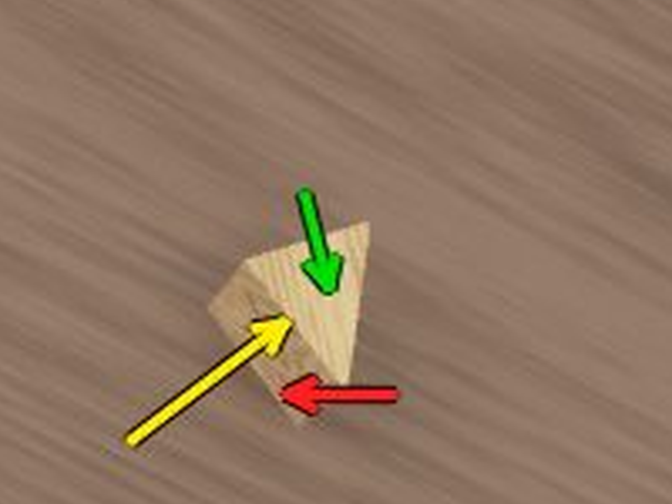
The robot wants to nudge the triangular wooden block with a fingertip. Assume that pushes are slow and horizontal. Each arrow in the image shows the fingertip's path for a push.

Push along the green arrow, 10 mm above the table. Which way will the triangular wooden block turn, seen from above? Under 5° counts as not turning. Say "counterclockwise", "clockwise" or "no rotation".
clockwise
